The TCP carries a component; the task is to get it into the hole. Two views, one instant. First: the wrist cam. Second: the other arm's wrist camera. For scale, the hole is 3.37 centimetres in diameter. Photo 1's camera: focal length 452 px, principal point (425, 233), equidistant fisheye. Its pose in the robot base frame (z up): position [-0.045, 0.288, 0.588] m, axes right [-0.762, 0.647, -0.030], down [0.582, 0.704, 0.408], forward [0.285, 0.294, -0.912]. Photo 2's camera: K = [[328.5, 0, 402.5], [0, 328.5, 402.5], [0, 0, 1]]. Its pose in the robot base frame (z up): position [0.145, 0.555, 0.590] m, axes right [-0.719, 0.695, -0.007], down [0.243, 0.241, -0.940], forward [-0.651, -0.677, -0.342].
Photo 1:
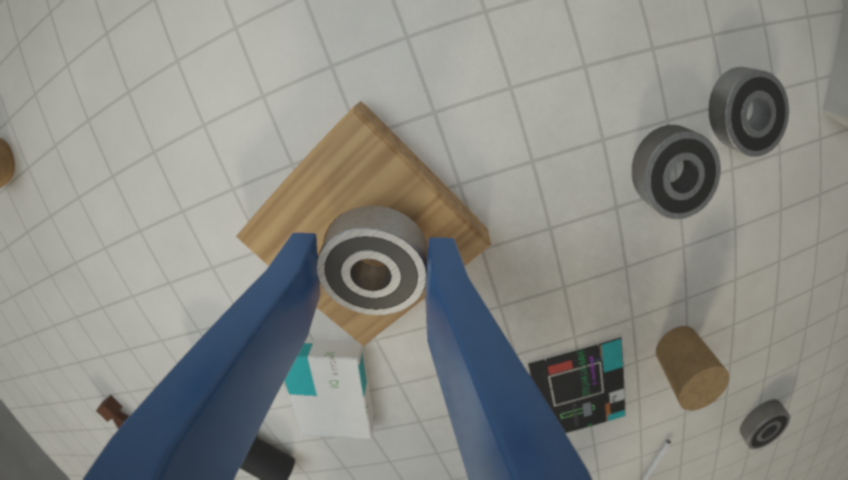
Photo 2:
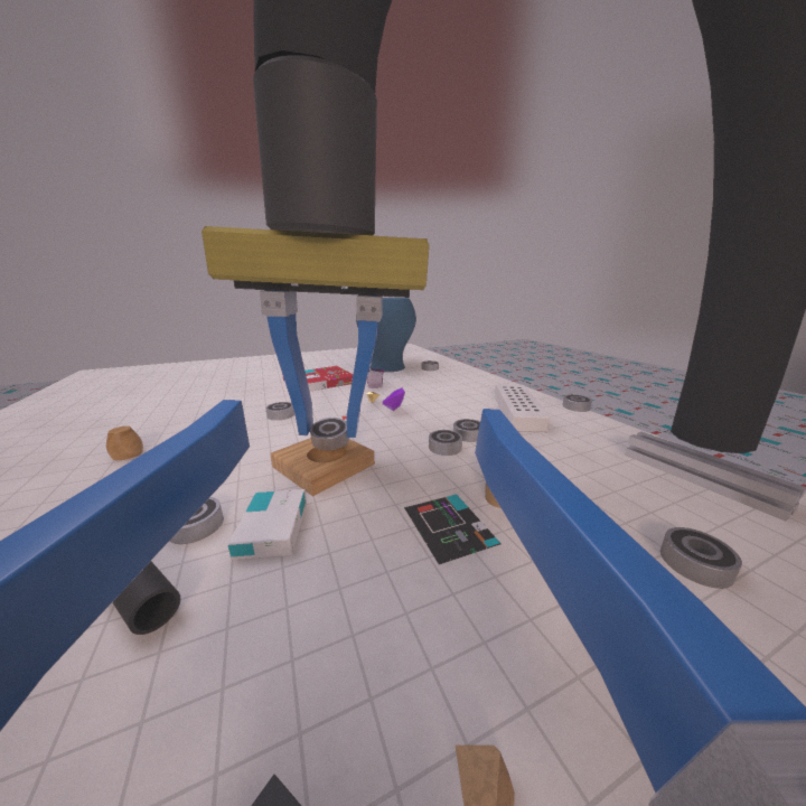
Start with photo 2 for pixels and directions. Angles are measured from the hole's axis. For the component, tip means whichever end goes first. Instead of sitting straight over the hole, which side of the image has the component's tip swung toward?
Right
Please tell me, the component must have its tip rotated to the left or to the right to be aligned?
To the left.
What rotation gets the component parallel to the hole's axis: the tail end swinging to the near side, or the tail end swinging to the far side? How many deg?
10° to the far side
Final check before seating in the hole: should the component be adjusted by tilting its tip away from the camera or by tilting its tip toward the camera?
It should be adjusted by tilting its tip 10° toward the camera.
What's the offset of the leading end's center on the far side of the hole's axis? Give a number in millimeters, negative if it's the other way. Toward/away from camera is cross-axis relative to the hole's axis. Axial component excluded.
+5
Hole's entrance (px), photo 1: (370, 252)
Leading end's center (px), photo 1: (375, 250)
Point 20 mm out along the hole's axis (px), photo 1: (361, 282)
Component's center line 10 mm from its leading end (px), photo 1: (371, 270)
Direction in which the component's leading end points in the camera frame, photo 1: [0.03, -0.56, 0.83]
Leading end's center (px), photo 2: (330, 439)
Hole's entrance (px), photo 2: (326, 452)
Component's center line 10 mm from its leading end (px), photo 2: (329, 429)
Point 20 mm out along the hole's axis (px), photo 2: (324, 431)
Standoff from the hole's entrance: 10 mm
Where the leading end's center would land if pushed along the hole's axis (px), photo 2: (331, 449)
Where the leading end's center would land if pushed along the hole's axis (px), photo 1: (379, 237)
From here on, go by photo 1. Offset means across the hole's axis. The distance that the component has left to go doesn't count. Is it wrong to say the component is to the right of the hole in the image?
No
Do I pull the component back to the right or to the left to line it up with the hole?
left
